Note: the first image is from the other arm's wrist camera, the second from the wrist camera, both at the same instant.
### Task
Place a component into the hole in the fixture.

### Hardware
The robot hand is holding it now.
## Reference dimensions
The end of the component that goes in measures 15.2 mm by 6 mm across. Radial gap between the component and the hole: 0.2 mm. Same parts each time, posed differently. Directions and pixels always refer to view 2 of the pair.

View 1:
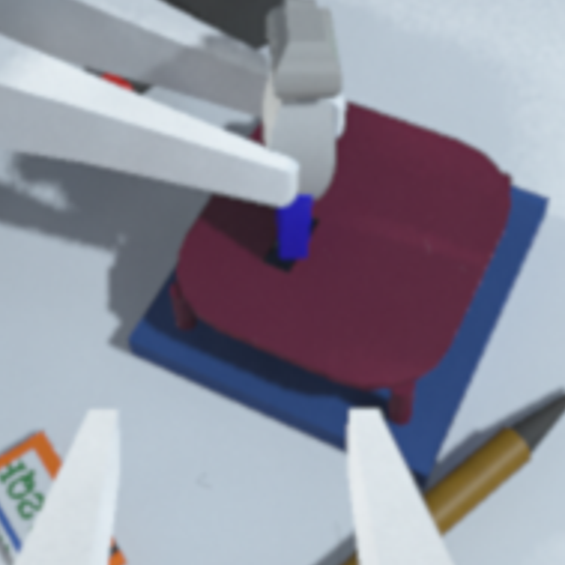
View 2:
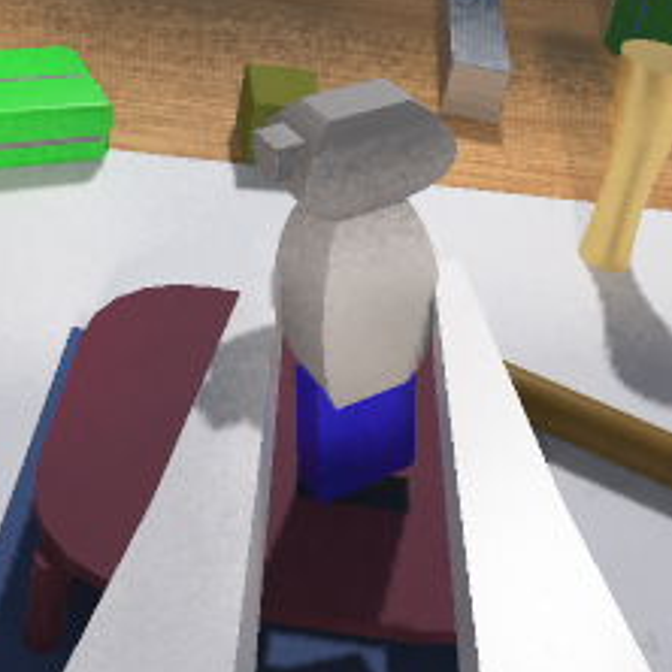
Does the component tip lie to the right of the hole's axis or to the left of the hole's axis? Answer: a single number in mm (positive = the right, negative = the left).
0
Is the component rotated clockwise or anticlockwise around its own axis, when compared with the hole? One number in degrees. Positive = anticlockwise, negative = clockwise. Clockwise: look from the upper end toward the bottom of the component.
+30.2
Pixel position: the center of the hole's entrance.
(352, 486)
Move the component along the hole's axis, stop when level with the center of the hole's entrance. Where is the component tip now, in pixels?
(352, 486)

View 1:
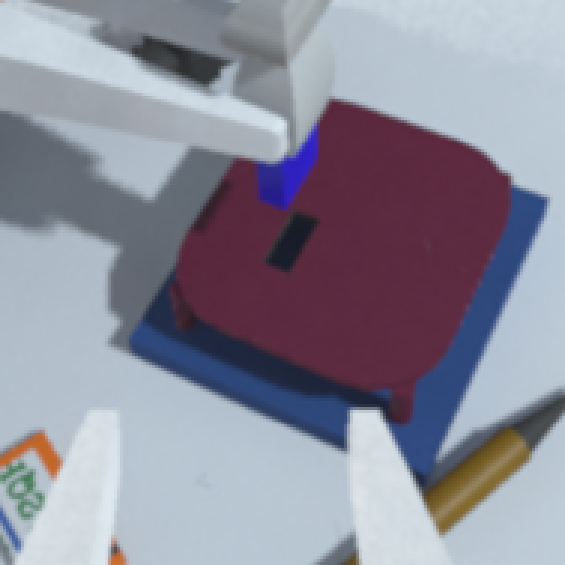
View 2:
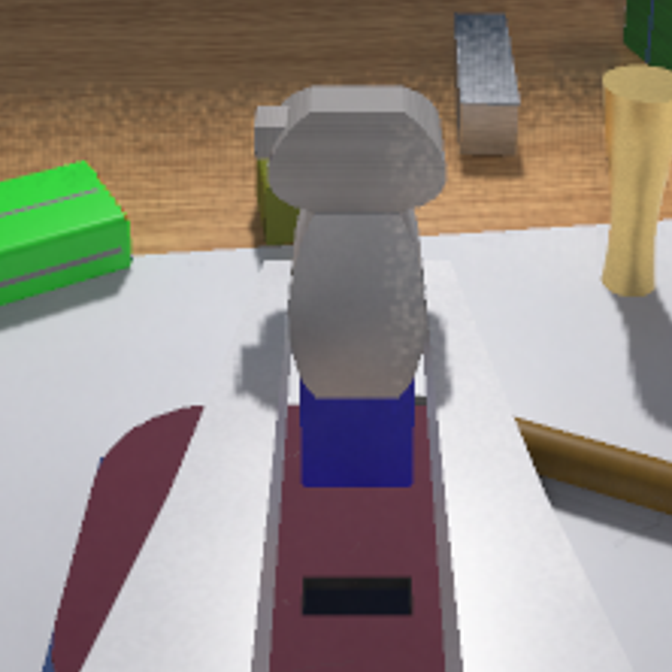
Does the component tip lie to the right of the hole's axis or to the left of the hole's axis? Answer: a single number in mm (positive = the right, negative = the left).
0
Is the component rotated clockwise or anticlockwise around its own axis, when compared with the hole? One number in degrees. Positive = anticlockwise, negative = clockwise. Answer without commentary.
0.0
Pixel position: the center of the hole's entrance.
(357, 596)
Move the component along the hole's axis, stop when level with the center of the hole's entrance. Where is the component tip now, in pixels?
(357, 596)

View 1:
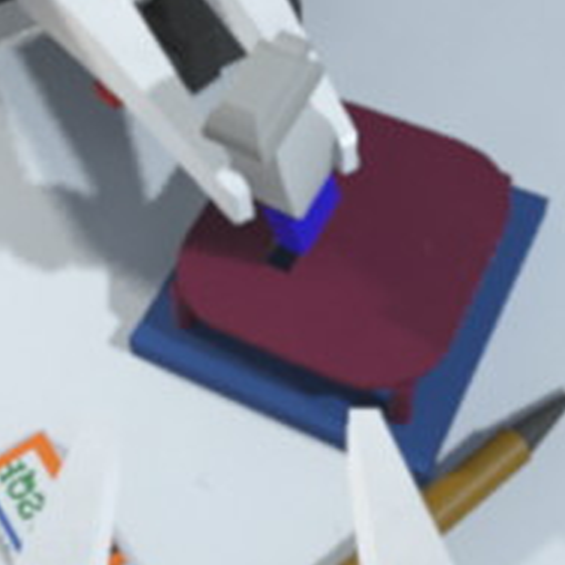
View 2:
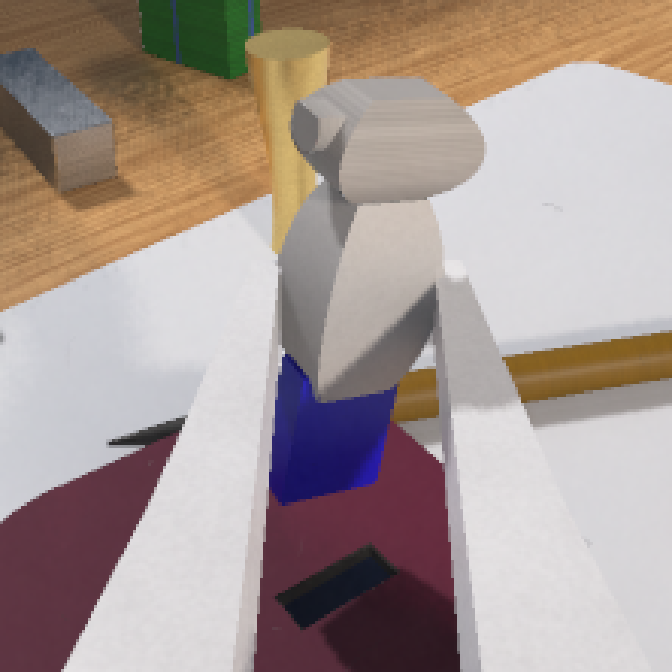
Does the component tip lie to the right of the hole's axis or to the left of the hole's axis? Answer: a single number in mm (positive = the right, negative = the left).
-2
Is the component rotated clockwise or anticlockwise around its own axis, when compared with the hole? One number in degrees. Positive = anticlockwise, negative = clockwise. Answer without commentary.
-5.5
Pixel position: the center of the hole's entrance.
(337, 584)
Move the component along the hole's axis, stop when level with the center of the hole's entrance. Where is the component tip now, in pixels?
(322, 555)

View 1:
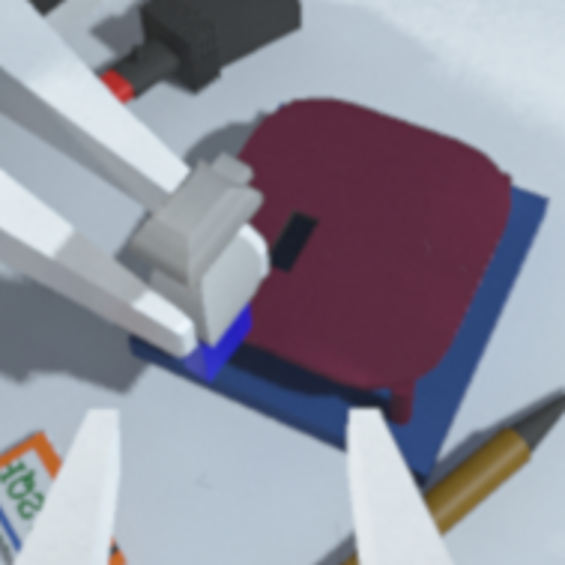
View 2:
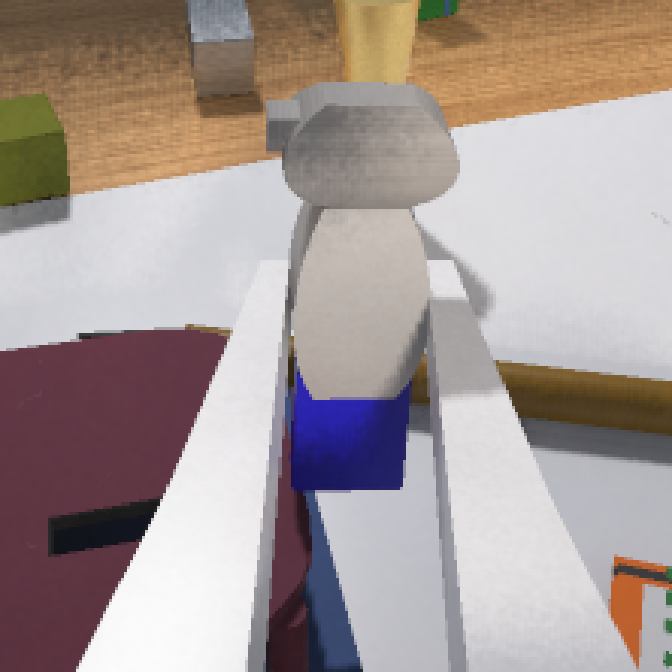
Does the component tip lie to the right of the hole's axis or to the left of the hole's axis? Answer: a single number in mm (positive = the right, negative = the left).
+32
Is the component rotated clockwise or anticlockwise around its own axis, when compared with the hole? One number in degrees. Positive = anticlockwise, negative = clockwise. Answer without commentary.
-8.0
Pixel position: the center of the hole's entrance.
(111, 525)
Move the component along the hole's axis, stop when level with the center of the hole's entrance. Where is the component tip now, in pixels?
(345, 489)

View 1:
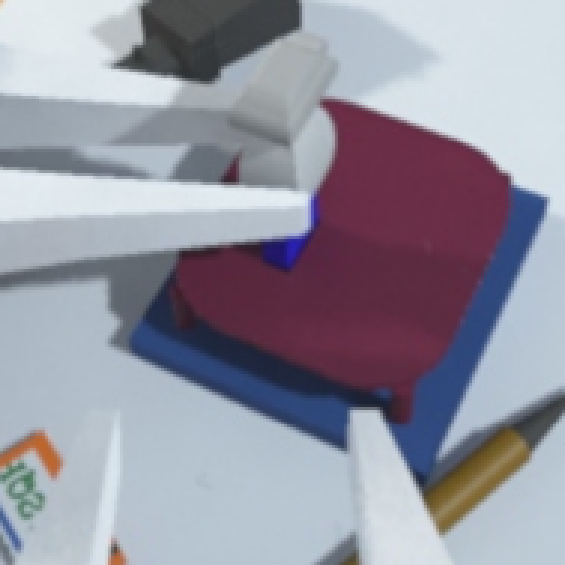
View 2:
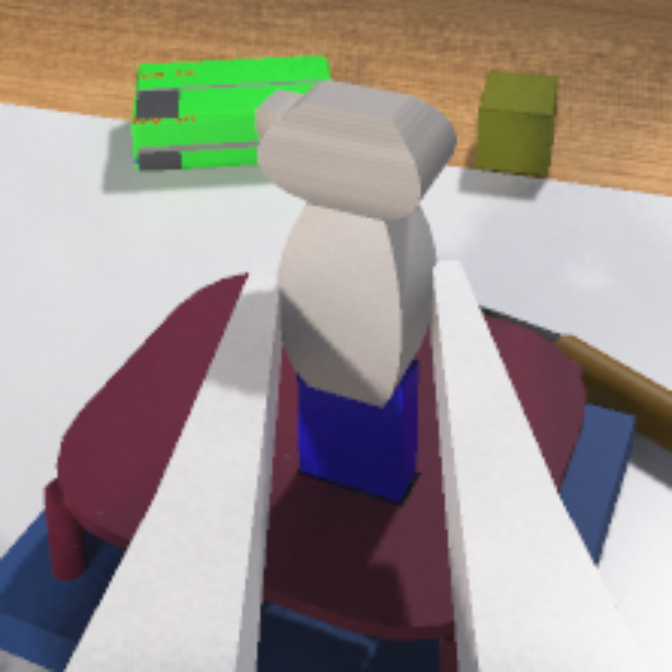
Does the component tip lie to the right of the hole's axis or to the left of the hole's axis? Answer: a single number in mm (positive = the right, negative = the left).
0
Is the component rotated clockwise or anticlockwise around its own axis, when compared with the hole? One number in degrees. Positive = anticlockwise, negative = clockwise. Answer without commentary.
0.0
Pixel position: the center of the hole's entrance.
(358, 472)
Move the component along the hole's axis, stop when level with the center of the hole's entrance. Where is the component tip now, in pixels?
(357, 473)
